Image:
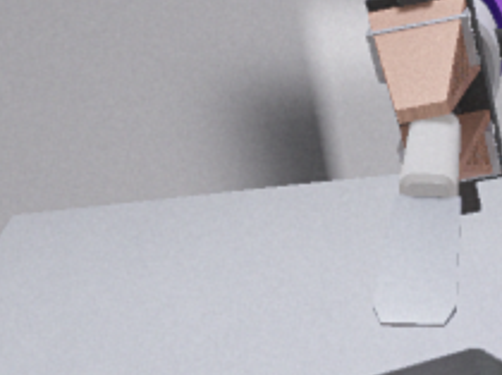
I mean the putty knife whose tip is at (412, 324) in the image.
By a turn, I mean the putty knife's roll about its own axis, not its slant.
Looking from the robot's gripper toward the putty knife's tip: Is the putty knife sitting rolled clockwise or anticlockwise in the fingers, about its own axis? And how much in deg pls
anticlockwise, 12.5 degrees

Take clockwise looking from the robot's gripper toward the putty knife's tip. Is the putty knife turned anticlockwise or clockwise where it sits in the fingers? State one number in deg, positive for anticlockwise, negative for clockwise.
+12.5
